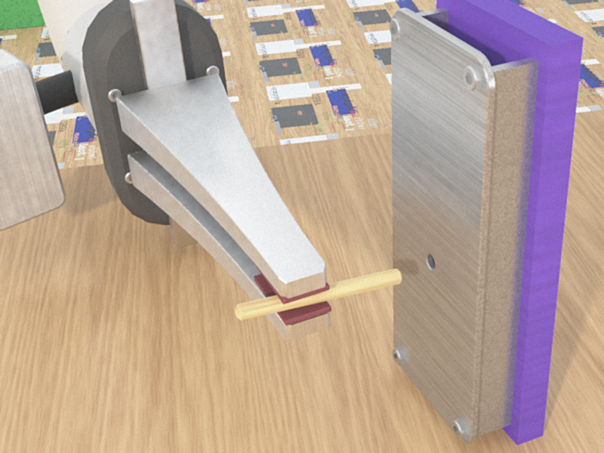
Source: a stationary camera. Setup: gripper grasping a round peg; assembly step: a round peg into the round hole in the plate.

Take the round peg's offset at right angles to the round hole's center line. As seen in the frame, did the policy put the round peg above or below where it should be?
Below
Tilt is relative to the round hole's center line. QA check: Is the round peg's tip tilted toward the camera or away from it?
The tip is tilted 3.1° away from the camera.
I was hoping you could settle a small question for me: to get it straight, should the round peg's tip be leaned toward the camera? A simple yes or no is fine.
Yes
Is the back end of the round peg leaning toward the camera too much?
Yes
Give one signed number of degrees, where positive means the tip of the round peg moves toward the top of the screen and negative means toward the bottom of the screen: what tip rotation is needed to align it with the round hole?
3.5
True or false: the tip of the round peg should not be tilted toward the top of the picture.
False
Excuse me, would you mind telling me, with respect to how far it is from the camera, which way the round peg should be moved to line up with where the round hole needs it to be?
Farther from the camera
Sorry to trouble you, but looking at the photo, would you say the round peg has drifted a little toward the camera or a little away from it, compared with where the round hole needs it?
toward
